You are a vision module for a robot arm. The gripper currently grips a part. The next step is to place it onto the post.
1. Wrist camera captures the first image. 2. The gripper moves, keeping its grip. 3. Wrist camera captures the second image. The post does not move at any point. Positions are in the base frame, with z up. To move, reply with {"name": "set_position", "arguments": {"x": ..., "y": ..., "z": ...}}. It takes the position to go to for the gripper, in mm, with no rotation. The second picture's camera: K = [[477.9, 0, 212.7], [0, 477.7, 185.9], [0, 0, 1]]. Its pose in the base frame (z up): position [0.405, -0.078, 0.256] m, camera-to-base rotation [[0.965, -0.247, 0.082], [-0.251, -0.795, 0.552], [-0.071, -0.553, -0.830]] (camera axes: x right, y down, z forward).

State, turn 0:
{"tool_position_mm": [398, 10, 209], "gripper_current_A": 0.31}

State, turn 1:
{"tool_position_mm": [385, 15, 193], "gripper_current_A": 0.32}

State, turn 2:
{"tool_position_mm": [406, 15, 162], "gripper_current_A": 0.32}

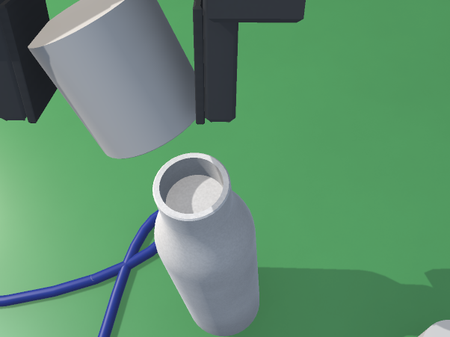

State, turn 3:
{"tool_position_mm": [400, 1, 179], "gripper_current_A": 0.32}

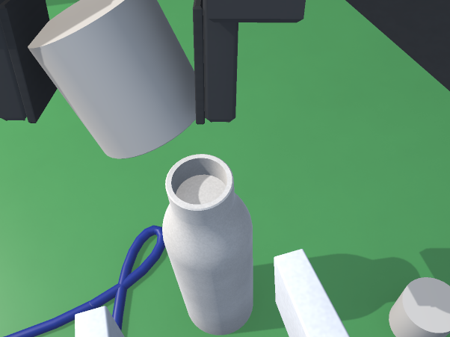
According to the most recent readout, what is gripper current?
0.32 A
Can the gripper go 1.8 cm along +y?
{"name": "set_position", "arguments": {"x": 400, "y": 19, "z": 179}}
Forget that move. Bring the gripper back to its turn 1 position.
{"name": "set_position", "arguments": {"x": 385, "y": 15, "z": 193}}
